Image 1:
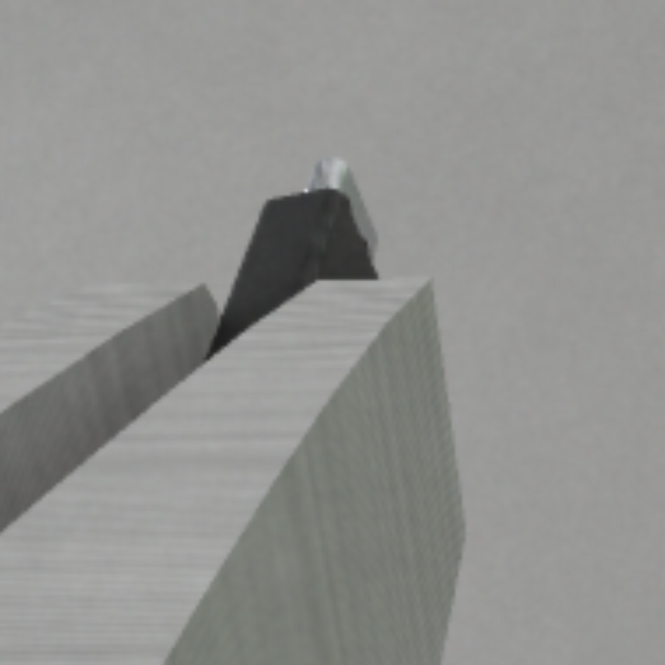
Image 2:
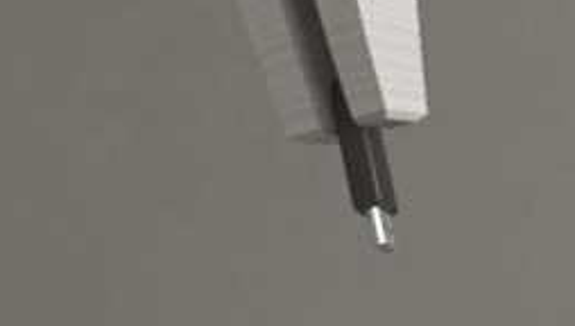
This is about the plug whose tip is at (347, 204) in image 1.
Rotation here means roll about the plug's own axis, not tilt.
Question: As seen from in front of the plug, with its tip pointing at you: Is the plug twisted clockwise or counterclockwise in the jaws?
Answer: Clockwise

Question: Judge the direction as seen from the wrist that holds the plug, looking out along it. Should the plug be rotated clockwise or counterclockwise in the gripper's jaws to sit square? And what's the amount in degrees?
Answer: Clockwise, 9°

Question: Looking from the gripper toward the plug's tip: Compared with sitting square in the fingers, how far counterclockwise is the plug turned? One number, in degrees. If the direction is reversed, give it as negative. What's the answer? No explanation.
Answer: 9

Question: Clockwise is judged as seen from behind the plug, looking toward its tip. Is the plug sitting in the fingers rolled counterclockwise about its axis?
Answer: Yes

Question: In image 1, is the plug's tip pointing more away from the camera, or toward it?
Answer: Away
